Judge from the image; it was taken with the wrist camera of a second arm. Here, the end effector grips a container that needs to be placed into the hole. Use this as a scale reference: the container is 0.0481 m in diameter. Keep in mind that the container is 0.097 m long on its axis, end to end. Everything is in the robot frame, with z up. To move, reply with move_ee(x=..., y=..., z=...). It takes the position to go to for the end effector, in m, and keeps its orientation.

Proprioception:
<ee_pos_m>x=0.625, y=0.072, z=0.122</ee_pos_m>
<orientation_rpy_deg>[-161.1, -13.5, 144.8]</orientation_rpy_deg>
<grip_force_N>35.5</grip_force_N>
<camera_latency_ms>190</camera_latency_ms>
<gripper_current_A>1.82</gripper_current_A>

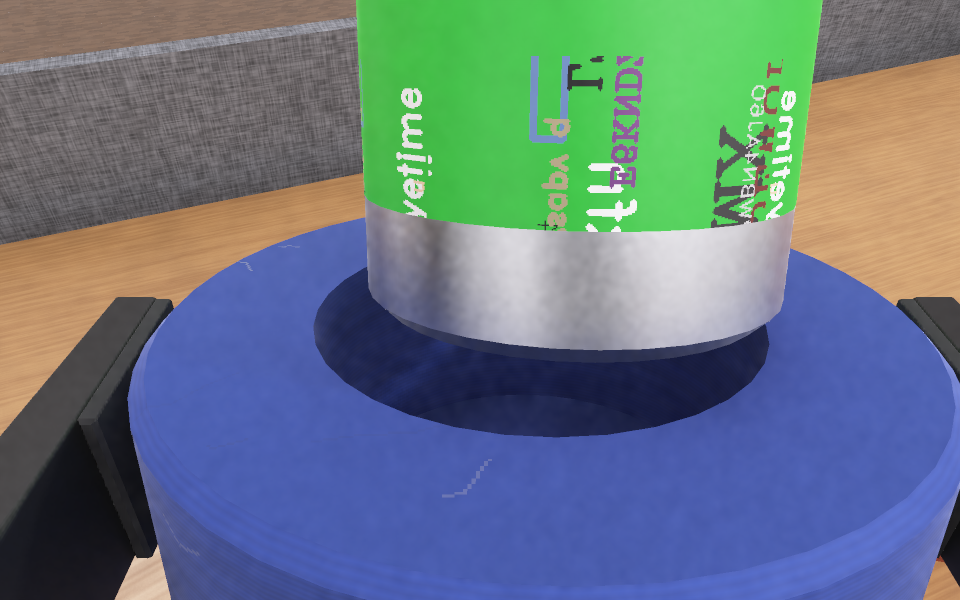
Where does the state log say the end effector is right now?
x=0.625, y=0.072, z=0.122
